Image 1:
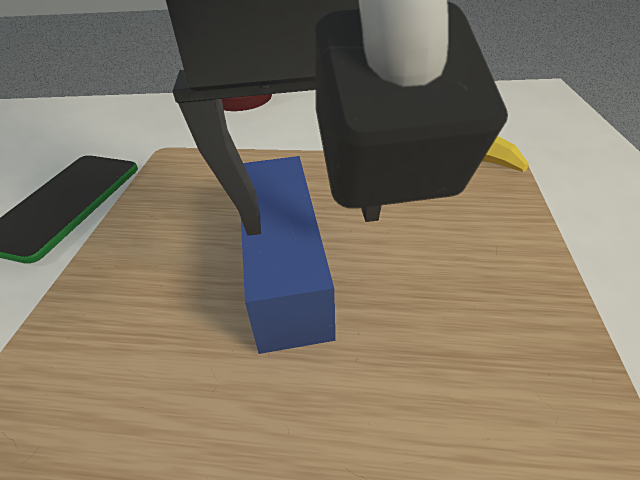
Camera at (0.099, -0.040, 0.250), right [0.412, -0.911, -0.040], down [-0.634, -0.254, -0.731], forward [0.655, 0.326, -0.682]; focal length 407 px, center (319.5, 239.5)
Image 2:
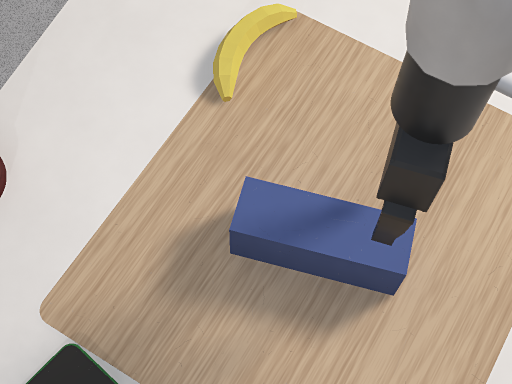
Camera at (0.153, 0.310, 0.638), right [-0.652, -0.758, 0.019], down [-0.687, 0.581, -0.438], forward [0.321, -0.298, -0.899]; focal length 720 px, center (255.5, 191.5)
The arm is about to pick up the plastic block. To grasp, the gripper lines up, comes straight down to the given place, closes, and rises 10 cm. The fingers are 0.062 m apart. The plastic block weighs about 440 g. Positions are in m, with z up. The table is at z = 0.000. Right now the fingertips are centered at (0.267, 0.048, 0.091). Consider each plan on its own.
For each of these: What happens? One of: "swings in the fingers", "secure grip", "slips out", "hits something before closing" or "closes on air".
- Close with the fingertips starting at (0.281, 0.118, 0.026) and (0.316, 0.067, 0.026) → secure grip
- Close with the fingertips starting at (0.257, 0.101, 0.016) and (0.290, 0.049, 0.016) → secure grip
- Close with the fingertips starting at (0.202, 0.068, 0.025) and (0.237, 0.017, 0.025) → closes on air
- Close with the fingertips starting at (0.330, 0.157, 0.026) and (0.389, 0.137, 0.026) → slips out
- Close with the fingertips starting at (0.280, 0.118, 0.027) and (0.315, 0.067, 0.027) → secure grip
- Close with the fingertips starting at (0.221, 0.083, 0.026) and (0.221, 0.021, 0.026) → slips out
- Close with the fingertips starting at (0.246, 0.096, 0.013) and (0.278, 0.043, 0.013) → secure grip
